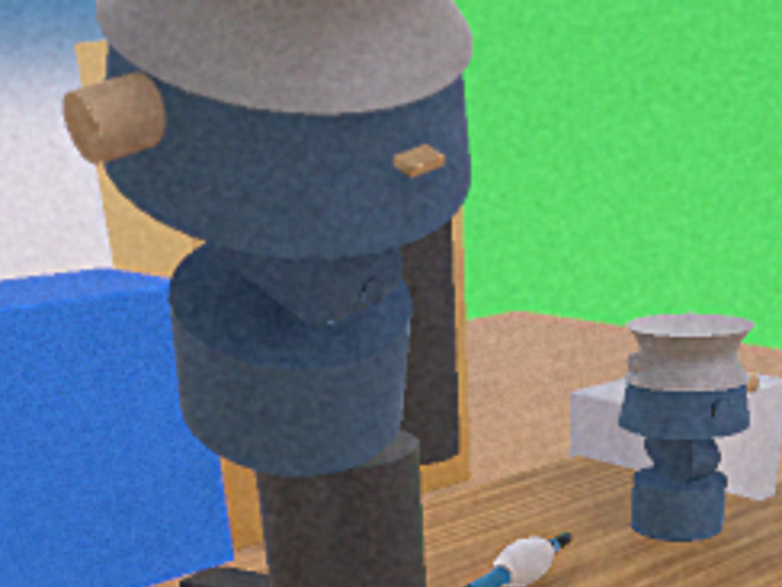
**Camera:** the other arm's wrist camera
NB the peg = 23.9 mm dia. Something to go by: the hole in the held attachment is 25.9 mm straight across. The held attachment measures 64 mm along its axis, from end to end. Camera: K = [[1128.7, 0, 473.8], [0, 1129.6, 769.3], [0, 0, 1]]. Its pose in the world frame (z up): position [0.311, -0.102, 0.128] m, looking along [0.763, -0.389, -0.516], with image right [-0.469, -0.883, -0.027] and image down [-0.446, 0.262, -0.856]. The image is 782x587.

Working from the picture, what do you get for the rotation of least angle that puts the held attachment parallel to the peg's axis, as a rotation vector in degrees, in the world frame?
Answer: [3, 25, 0]
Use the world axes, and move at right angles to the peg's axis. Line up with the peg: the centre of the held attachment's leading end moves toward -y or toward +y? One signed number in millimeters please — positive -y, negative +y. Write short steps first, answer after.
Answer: Move to the right ≈ 5.5 mm, along [-0.34, -0.94, 0.00]
Move further from the camera ≈ 1.0 mm, along [0.94, -0.34, 0.00]
y: 5.5 × -0.94 + 1.0 × -0.34 = -5.5 mm
=> 5.5
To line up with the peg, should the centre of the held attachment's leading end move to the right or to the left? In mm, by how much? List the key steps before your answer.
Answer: Bottom at (292, 403), peg at (336, 446)
Gap along the axis ≈ 6.6 mm
Pushed straight on, it lands at (298, 450)
Its miss has a component of 38.5 px to the left
Scale that way ≈ 7.02 px/mm
Offset = 38.5 / 7.02 = 5.5 mm
=> right, 5.5 mm
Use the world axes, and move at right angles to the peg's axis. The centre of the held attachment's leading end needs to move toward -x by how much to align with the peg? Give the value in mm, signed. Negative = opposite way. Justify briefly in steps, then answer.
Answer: Move to the right ≈ 5.5 mm, along [-0.34, -0.94, 0.00]
Move further from the camera ≈ 1.0 mm, along [0.94, -0.34, 0.00]
x: 5.5 × -0.34 + 1.0 × 0.94 = -0.9 mm
=> 0.9
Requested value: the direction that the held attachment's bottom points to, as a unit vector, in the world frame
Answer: [0.42, -0.06, -0.90]
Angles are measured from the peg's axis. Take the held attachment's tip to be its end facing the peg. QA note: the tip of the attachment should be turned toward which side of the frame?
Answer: Right
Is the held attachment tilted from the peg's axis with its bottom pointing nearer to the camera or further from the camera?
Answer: further
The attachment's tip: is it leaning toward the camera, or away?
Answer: away
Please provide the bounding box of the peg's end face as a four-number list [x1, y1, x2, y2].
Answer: [252, 425, 418, 470]
